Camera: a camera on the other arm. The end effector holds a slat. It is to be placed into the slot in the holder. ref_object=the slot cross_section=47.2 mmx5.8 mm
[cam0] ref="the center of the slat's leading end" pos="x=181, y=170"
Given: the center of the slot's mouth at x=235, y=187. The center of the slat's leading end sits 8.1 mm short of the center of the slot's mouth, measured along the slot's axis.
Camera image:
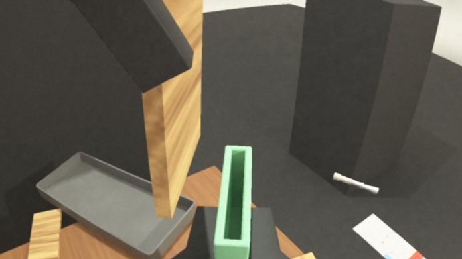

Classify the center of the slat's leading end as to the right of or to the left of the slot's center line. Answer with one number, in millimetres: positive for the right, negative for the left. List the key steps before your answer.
Tip at x=181, y=170, slot at x=235, y=187
Gap along the axis ≈ 8.1 mm
Pushed straight in, it lands at x=183, y=186
Its miss has a component of 52.5 px to the left
Scale that way ≈ 2.7 px/mm
Offset = 52.5 / 2.7 = 19.4 mm
Answer: -19.4
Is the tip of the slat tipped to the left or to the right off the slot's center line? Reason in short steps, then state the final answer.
Tip at x=181, y=170
50 mm back along its center line: x=178, y=30
If it were straight, that would be at x=166, y=31
The difference has a component of 11.0 px to the right
At about 3.64 px/mm, that's 11.0 / 3.64 = 3.0 mm
Its back end leans asin(3.0 / 50) = 3° that way, so its tip points to the left
Answer: Left
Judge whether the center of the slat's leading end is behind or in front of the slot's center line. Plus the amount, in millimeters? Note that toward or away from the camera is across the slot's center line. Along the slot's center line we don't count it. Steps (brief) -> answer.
Tip at x=181, y=170, slot at x=235, y=187
Gap along the axis ≈ 8.1 mm
Pushed straight in, it lands at x=183, y=186
Its miss has a component of 3.3 px away from the viewer
Scale that way ≈ 1.86 px/mm
Offset = 3.3 / 1.86 = 1.8 mm
Answer: Behind, 1.8 mm
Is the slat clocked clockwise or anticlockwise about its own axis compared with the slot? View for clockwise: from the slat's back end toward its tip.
Clockwise
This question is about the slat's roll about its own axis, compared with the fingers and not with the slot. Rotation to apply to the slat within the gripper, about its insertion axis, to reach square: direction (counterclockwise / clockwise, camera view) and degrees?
counterclockwise, 10°
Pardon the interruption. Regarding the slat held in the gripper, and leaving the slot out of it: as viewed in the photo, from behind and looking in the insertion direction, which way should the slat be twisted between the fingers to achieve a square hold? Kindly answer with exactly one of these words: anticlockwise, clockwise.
anticlockwise
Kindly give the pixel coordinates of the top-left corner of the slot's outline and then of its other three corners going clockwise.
x=231, y=149, x=245, y=149, x=241, y=239, x=222, y=238
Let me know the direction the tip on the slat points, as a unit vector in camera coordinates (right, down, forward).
[-0.05, 0.78, 0.63]
